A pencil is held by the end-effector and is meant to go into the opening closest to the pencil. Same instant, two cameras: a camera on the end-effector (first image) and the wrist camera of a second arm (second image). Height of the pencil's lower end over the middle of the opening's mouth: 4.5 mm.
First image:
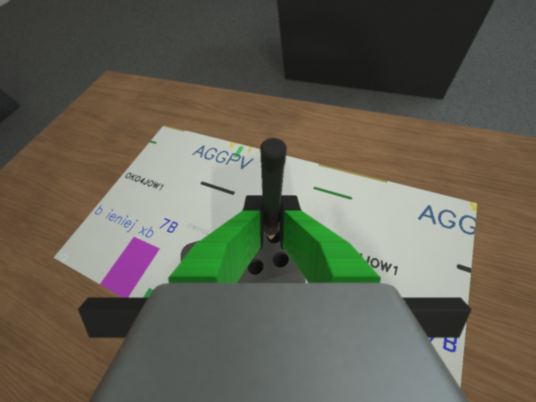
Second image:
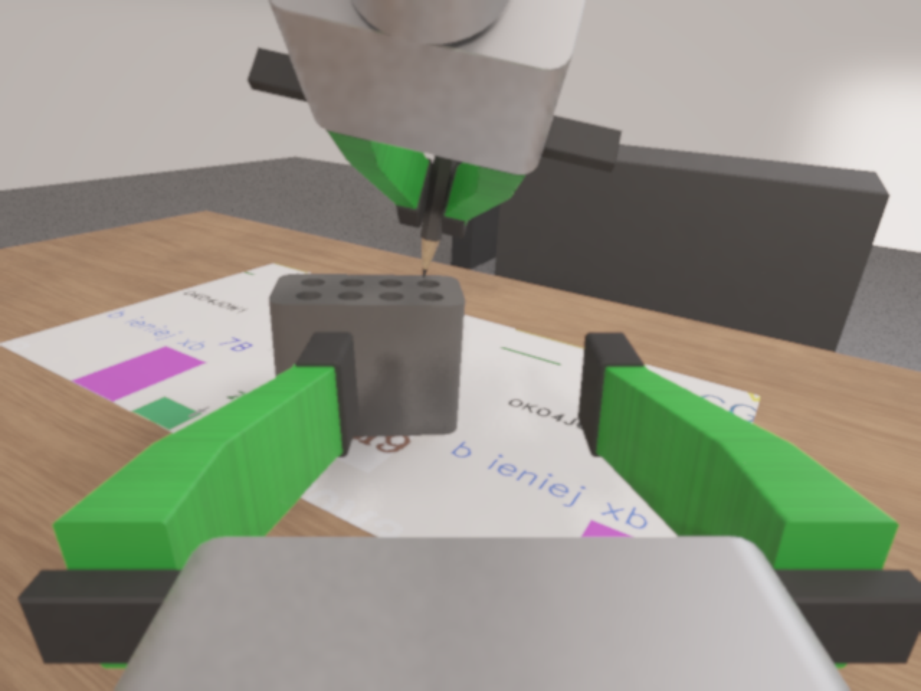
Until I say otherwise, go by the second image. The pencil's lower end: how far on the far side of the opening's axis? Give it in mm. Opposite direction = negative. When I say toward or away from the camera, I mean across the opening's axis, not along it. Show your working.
The second image: lower end at (423, 277), opening at (428, 283)
The first image: lower end at (270, 239), opening at (274, 236)
Let g be the gap along the axis, d the offset away from the second image's camera, and s the offset to the right in the second image
s ≈ -2.5 mm
In the second image it looks 3.0 mm out along the axis: 0.95 g + 0.32 d = 3.0
In the first image it looks -1.4 mm out along the axis: 0.4 g + 0.91 d - 0.12 s = -1.4
Solving: g = 4.4 mm, d = -3.8 mm
Final answer: -3.8
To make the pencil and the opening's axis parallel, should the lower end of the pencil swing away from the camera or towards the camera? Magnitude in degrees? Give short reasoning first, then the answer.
If it were straight, the pencil would be seen about 72° from end-on
It's seen about 69° from end-on
Its tail end leans 72 - 69 = 3° towards the camera, so its lower end points away from the camera
Final answer: towards, 3°
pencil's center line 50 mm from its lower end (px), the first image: (271, 207)
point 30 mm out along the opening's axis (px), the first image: (268, 217)
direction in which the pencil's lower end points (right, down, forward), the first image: [0.00, 0.48, 0.88]
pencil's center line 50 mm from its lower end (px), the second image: (442, 171)
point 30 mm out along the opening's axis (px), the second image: (430, 222)
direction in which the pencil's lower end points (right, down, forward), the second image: [-0.20, 0.87, 0.45]
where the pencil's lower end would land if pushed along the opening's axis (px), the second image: (423, 286)
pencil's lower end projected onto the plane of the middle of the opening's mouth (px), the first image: (271, 241)
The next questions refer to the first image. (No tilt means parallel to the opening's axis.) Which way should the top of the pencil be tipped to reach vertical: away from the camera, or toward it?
away
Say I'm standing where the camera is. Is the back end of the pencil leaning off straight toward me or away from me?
Toward
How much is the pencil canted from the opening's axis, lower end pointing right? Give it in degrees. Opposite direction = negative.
-8
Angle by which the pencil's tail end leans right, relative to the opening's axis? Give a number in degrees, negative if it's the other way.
+8
